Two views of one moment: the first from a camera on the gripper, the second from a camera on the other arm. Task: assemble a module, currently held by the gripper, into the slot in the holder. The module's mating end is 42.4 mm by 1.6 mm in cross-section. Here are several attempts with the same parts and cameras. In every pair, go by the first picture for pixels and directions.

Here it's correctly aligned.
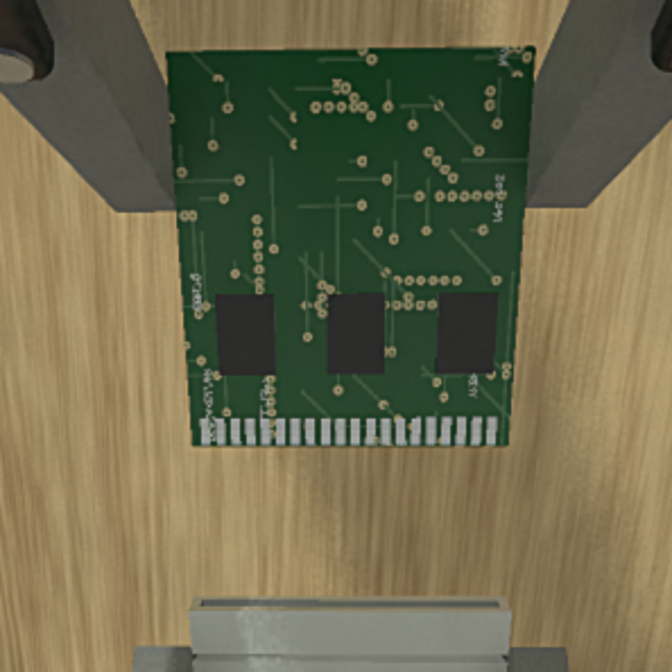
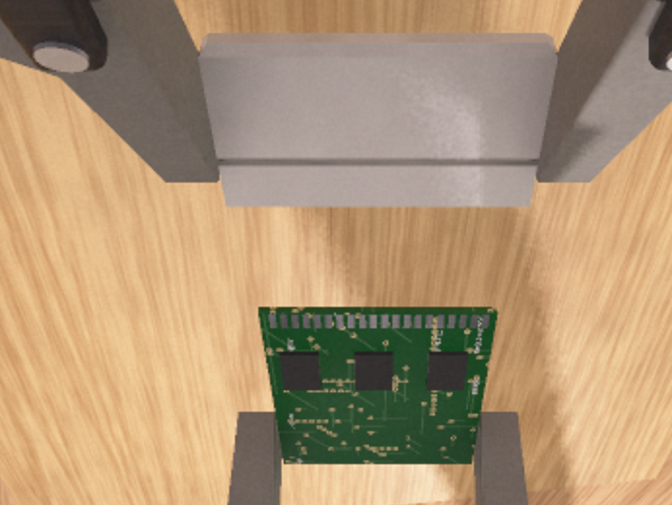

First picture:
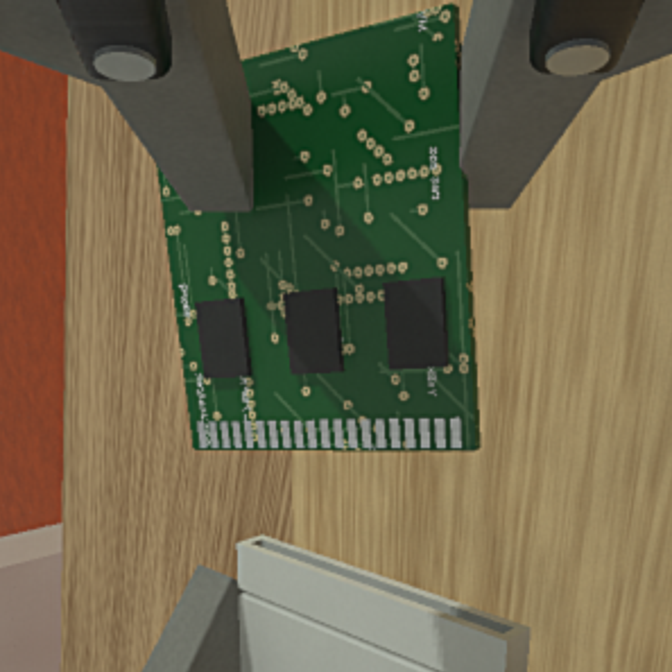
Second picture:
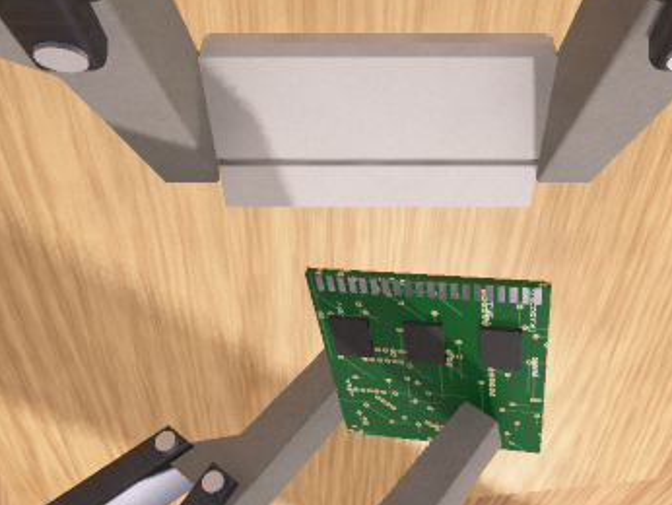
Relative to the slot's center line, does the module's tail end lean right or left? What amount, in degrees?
Left, 6°

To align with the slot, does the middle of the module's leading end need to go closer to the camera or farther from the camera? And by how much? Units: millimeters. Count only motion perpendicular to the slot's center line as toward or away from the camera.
Closer, 5.2 mm

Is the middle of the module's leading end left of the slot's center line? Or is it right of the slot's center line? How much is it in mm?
Left, 5.8 mm

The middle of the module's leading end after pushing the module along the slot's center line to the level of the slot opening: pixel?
(324, 565)

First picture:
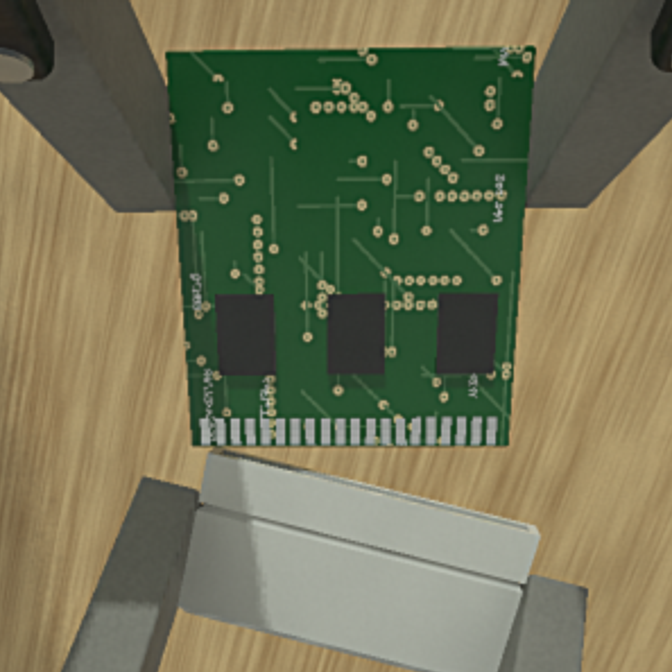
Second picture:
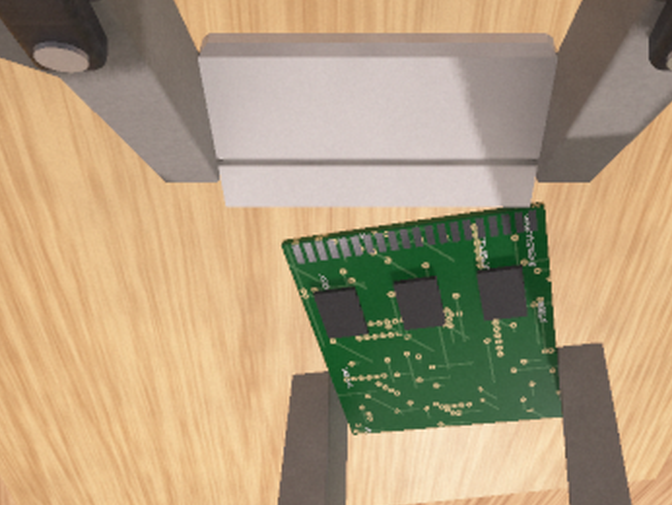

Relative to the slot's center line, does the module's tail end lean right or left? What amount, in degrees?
Left, 13°

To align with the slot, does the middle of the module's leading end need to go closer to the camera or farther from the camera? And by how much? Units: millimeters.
0.0 mm

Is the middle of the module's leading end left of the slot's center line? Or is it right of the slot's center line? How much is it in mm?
Left, 4.7 mm

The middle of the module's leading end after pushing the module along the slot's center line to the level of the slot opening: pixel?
(340, 481)

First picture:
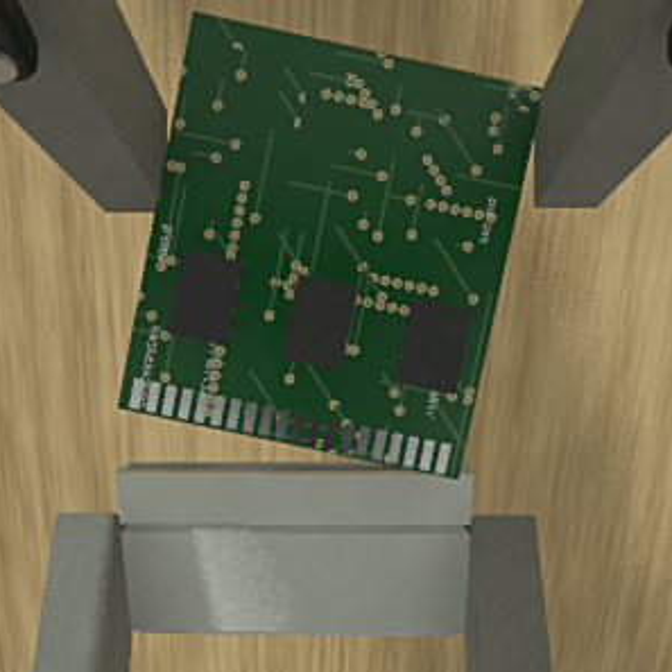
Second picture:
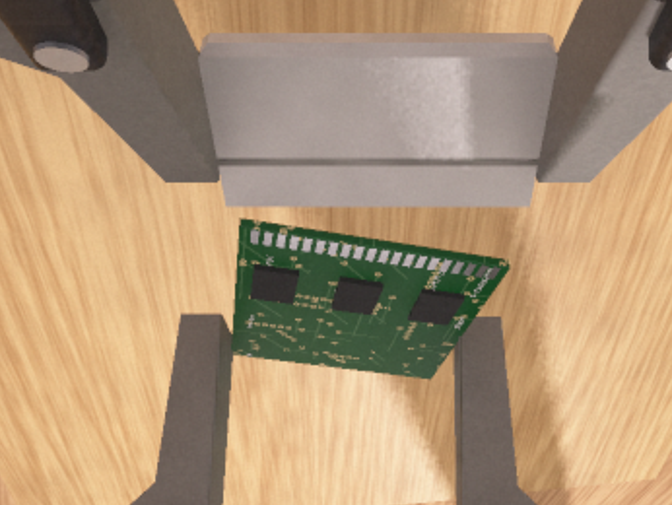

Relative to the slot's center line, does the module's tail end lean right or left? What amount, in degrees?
Right, 13°

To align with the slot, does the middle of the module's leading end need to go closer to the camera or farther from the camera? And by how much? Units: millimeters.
Farther, 5.2 mm

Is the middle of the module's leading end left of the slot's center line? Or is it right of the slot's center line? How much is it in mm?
Left, 0.6 mm

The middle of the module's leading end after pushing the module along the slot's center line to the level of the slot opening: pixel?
(289, 480)
